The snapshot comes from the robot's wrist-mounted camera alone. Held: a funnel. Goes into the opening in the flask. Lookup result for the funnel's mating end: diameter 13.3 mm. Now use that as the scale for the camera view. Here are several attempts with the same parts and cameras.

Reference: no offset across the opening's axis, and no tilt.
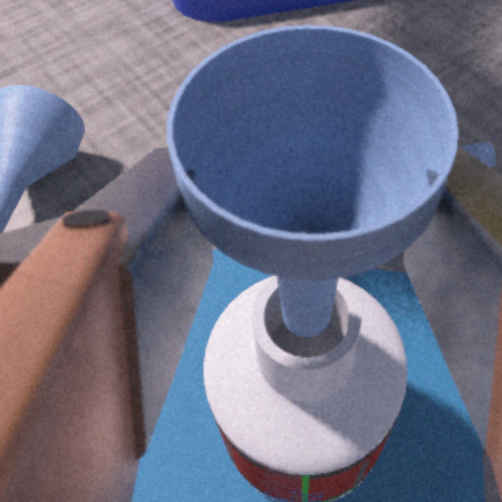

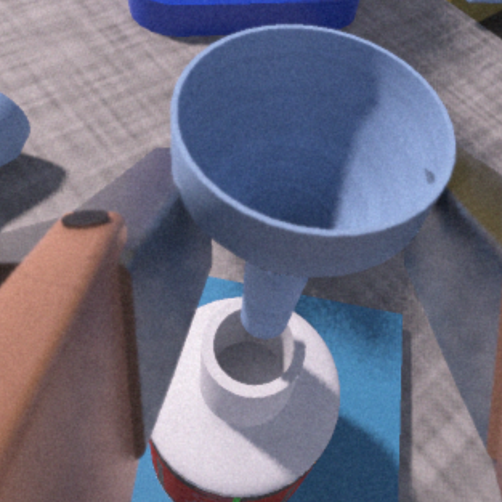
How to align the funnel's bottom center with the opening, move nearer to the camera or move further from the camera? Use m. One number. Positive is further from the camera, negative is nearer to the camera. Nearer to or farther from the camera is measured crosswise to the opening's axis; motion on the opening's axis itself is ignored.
-0.0019
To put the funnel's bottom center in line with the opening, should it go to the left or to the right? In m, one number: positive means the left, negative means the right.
+0.0008
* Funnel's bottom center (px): [264, 316]

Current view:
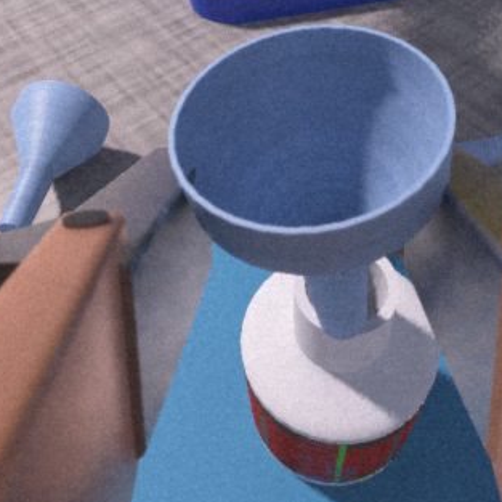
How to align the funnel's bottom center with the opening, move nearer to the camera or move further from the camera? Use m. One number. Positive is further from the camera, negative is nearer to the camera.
+0.0084
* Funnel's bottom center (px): [342, 316]

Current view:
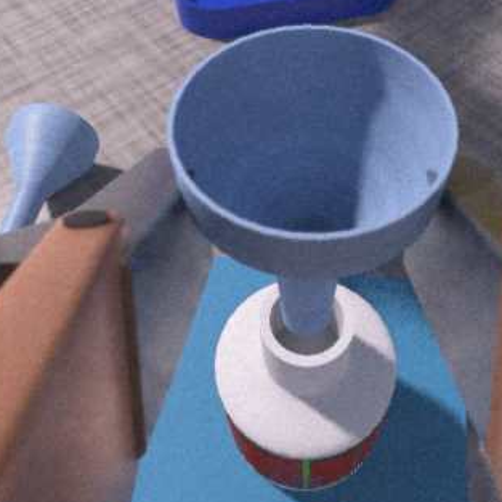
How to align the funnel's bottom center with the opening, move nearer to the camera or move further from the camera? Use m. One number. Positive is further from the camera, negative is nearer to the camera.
+0.0072
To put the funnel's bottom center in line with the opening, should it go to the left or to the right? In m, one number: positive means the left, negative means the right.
-0.0002
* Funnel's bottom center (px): [306, 314]

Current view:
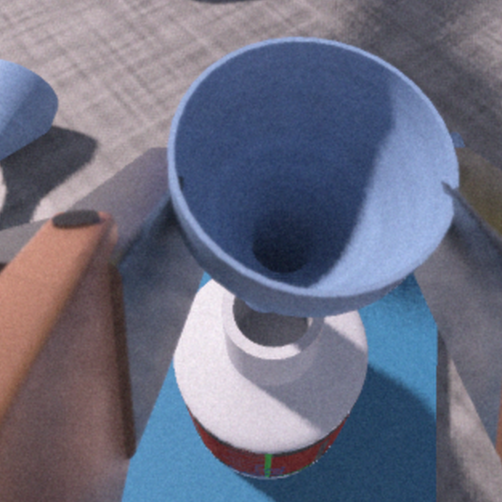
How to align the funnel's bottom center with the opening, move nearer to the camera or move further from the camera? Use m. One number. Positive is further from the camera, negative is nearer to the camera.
-0.0020
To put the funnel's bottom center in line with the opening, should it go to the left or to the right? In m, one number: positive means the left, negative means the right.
-0.0023
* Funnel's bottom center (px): [264, 289]

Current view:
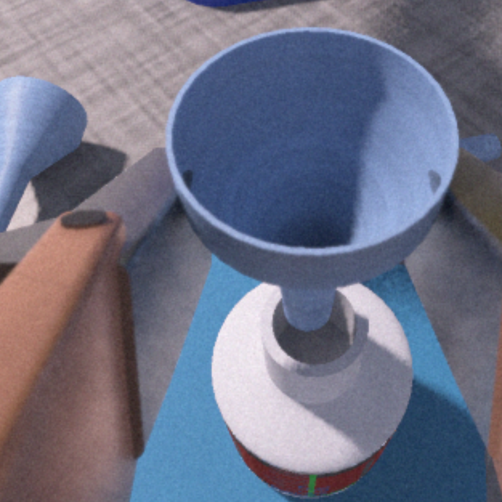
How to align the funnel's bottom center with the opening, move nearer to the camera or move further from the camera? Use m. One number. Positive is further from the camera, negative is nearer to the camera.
-0.0023
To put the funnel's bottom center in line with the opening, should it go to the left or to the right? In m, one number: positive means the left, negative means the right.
-0.0017
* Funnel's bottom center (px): [307, 308]

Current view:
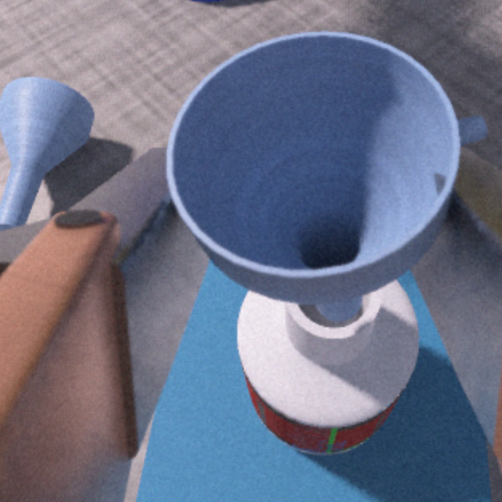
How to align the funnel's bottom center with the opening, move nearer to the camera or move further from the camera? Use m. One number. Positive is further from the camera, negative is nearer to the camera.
+0.0073
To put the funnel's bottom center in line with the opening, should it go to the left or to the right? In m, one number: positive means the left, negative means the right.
+0.0016
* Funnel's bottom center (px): [338, 298]

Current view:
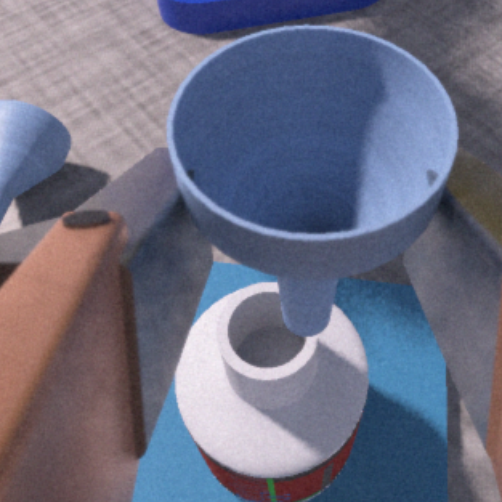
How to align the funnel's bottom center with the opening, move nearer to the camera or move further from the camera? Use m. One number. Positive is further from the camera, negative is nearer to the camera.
+0.0015
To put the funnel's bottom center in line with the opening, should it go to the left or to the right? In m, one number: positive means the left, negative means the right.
+0.0090
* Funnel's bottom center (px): [306, 314]
